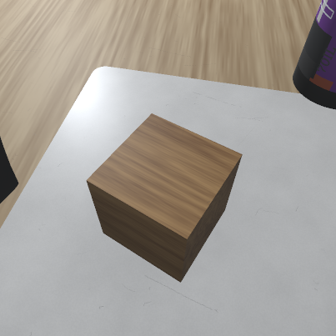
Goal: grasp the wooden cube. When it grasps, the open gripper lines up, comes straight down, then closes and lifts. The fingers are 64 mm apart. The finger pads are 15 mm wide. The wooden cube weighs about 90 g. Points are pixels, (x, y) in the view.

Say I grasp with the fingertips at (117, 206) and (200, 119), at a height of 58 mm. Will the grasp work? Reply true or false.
false
